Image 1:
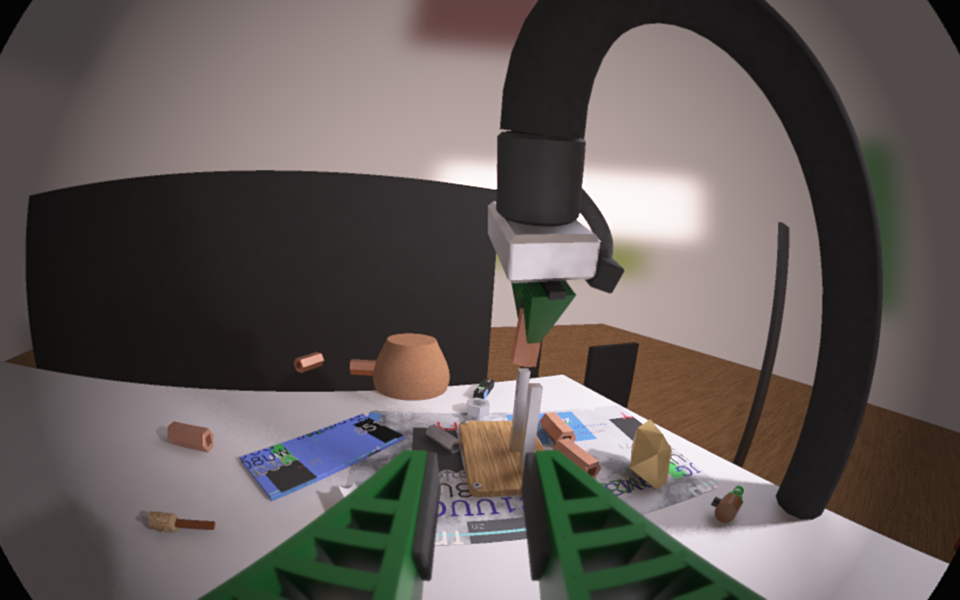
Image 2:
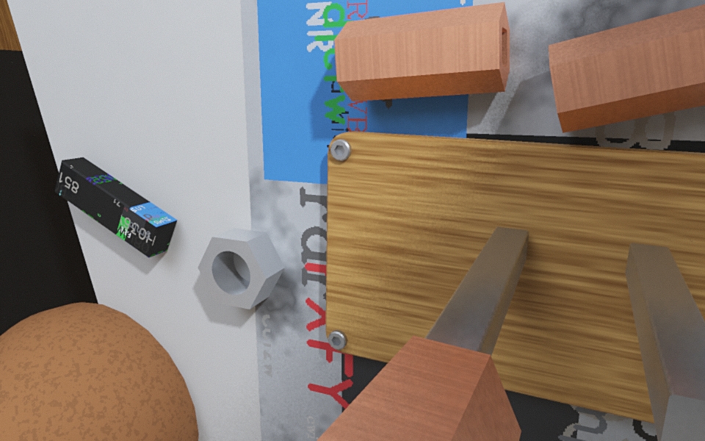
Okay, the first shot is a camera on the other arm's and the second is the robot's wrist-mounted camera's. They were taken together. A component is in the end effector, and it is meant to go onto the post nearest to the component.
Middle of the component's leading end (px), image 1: (522,363)
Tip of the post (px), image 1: (523,370)
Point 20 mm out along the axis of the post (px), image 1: (526,348)
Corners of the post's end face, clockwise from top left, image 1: (517,368), (527,368), (530,371), (519,371)
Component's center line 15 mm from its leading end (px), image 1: (526,346)
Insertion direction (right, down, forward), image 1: [-0.07, 0.99, 0.12]
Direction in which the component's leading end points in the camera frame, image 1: [-0.17, 0.98, 0.10]
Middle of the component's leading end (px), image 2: (442,406)
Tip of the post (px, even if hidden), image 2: (447,374)
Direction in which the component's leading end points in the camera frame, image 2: [0.39, -0.12, 0.91]
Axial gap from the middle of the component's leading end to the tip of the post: 6.7 mm
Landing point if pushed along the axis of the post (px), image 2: (452,385)
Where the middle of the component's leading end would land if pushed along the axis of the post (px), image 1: (522,370)

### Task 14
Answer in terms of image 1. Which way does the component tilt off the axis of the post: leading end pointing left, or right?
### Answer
Left

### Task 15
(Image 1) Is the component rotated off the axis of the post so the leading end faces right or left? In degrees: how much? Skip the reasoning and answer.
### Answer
Left, 6 degrees

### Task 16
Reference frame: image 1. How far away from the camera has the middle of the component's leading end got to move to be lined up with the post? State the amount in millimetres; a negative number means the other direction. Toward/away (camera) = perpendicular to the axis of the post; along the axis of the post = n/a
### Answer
1.4

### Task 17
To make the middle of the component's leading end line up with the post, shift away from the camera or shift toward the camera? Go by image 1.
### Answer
Away

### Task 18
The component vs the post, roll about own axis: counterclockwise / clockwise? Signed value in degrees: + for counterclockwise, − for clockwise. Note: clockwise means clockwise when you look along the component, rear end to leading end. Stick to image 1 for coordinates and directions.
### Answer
-2

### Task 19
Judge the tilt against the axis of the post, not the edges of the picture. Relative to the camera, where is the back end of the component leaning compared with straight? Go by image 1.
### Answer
Away from the camera

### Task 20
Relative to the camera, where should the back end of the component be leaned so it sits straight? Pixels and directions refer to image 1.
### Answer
Toward the camera

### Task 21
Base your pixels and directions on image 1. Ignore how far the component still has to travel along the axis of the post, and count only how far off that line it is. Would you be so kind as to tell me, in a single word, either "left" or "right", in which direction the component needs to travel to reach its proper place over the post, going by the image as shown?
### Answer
right

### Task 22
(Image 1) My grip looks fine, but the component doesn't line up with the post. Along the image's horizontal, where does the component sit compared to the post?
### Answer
To the left of it.

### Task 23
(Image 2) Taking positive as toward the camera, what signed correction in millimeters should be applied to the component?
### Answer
+1.4 mm

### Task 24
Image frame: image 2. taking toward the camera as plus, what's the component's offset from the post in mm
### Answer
-1.4 mm
